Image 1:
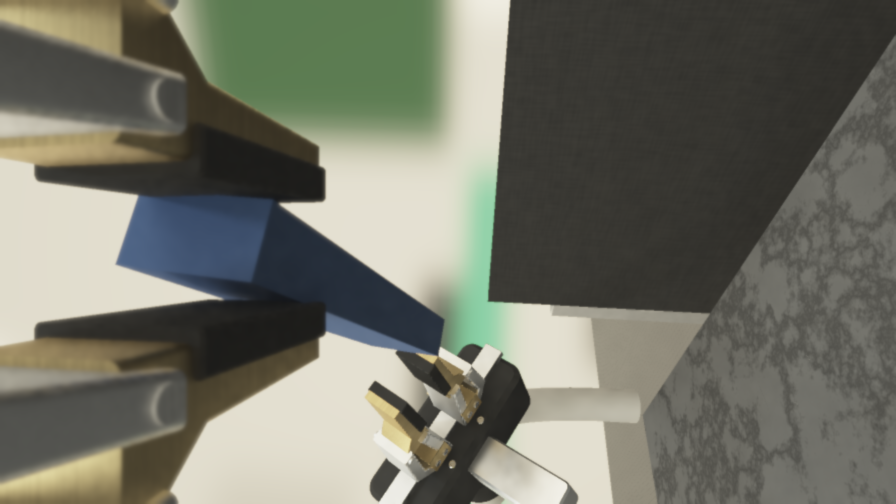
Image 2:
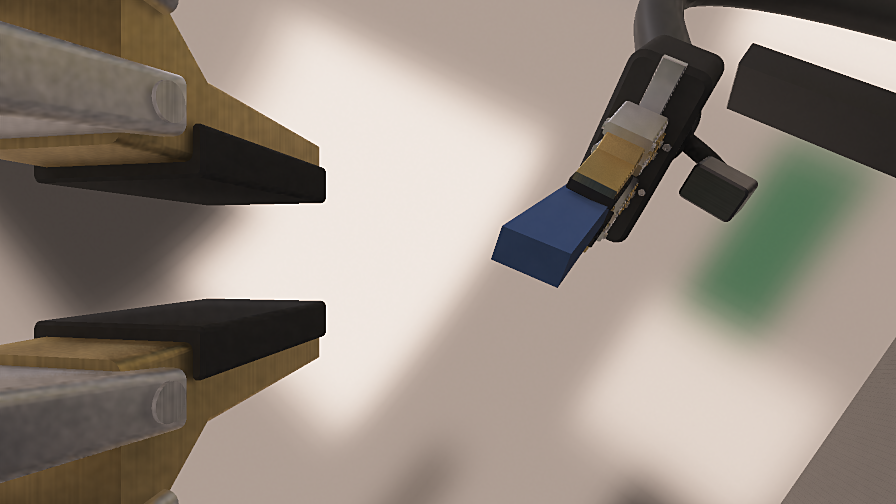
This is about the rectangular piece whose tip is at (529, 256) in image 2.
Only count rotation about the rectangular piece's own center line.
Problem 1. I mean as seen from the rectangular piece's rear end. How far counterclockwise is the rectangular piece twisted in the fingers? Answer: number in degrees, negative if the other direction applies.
-6
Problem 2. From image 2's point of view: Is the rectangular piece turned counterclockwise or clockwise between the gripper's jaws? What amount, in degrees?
counterclockwise, 6 deg
